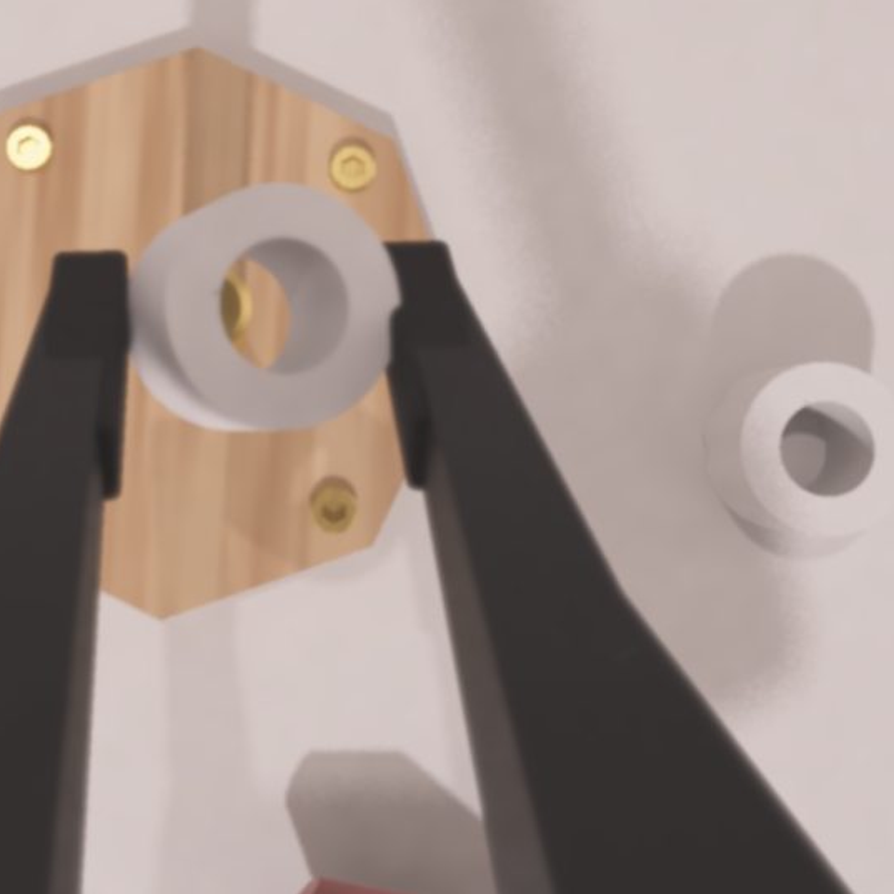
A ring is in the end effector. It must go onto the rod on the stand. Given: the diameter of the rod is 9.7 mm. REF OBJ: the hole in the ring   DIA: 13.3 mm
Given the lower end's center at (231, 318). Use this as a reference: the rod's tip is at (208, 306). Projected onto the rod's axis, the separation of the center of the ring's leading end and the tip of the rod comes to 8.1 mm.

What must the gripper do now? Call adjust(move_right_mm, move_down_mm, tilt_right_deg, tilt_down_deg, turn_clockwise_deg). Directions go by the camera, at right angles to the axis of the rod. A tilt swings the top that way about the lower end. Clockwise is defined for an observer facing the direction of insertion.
adjust(-2.5, -2.0, -17, 0, 0)
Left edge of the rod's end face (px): (175, 306)
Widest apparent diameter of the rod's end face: 66 px
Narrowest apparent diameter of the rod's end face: 65 px
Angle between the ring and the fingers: 40°
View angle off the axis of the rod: 5°
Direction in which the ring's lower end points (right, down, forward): [-0.30, 0.08, 0.95]
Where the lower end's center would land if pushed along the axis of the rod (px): (230, 324)
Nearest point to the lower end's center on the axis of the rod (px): (208, 299)
